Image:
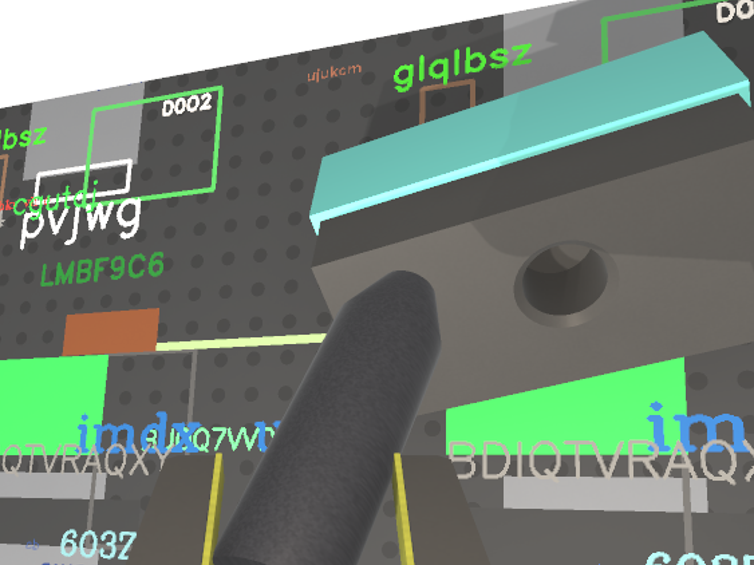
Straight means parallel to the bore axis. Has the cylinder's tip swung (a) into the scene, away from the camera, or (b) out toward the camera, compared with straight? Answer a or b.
b

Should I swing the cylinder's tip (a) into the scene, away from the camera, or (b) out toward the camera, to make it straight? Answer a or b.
a

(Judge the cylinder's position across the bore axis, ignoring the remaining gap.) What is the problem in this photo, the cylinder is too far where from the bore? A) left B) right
A

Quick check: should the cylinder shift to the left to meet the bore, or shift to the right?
It should shift to the right.

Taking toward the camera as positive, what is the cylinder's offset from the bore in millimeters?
29 mm

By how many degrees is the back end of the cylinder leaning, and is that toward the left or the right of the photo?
18°, toward the left.

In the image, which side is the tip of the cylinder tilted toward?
Right
